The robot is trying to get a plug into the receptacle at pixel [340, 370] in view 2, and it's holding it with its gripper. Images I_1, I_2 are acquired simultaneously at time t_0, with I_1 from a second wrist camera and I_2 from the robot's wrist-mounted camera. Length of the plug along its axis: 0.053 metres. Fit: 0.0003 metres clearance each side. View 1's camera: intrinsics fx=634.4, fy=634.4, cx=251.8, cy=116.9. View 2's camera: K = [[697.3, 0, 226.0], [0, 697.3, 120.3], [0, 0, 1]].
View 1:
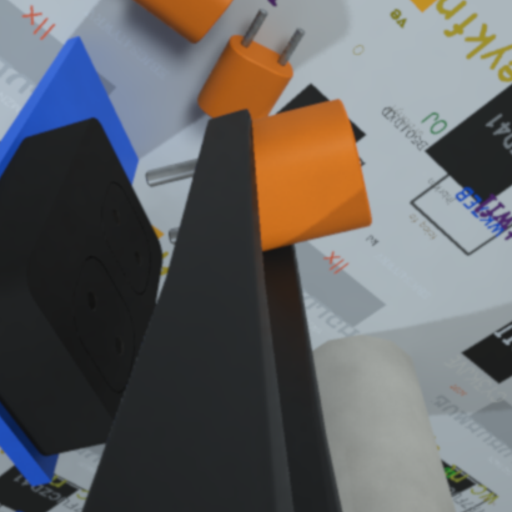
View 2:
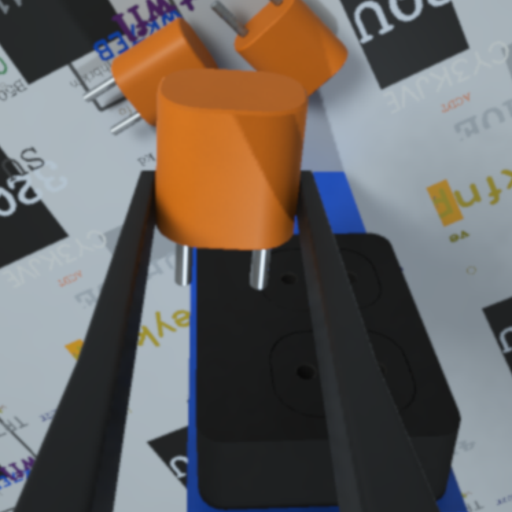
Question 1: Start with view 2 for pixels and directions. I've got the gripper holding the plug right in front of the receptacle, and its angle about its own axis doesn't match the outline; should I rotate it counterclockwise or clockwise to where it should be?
Rotate it 2.0° counterclockwise.
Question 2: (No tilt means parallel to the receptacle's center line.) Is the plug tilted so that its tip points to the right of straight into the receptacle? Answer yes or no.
no
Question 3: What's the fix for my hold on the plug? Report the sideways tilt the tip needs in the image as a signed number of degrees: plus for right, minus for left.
2.9°
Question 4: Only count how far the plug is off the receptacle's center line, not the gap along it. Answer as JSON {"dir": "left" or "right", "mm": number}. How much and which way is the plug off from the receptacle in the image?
{"dir": "left", "mm": 32.2}
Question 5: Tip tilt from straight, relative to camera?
2.5° toward the camera.
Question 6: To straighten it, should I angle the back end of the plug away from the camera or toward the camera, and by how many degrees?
Toward the camera, 2.5 degrees
